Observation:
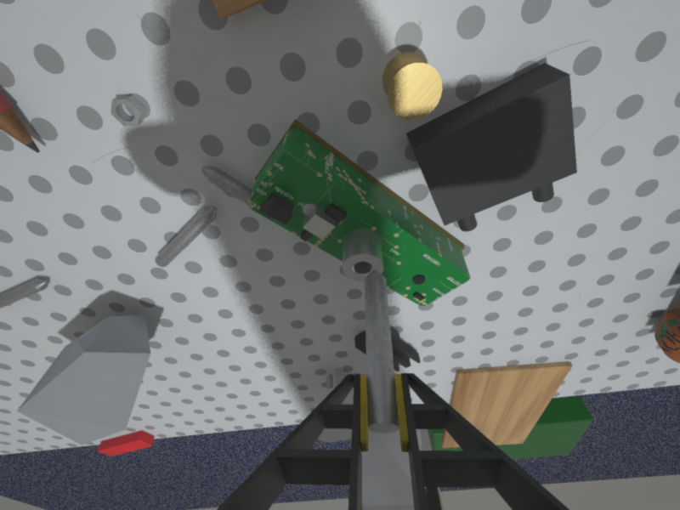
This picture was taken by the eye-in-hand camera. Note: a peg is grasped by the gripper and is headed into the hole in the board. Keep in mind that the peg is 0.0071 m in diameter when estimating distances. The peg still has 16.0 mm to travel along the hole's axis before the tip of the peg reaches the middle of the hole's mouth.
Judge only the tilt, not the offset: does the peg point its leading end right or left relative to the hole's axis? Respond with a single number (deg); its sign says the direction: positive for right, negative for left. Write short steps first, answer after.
Leading end at [374, 271]
30 mm back along its center line: [379, 351]
If it were straight, that would be at [379, 351]
The difference has a component of 0.0 px right
At about 3.64 px/mm, that's 0.0 / 3.64 = 0.0 mm
Its back end leans asin(0.0 / 30) = 0° that way
Answer: 0
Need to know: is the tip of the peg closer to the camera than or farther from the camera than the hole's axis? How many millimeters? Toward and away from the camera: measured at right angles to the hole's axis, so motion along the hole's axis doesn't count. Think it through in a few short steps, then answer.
Leading end at [374, 271], hole at [362, 268]
Gap along the axis ≈ 16.0 mm
Pushed straight in, it lands at [372, 239]
Its miss has a component of 28.4 px closer to the camera
Scale that way ≈ 1.8 px/mm
Offset = 28.4 / 1.8 = 15.8 mm
Answer: Closer, 15.8 mm
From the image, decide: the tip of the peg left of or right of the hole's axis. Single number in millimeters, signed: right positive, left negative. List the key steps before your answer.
Leading end at [374, 271], hole at [362, 268]
Gap along the axis ≈ 16.0 mm
Pushed straight in, it lands at [372, 239]
Its miss has a component of 11.0 px right
Scale that way ≈ 2.56 px/mm
Offset = 11.0 / 2.56 = 4.3 mm
Answer: 4.3
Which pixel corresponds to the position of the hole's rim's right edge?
[372, 268]
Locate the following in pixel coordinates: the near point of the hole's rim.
[362, 262]
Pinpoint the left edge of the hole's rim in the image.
[353, 268]
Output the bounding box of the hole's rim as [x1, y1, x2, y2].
[353, 262, 372, 274]
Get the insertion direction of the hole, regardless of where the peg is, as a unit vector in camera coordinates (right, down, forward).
[0.04, -0.70, 0.71]
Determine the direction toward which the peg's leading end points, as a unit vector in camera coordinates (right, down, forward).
[0.04, -0.70, 0.71]
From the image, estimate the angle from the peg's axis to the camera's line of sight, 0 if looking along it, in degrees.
48 degrees
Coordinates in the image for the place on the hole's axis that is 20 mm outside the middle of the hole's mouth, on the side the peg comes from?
[363, 308]
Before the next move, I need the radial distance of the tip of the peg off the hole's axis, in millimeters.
16.4 mm
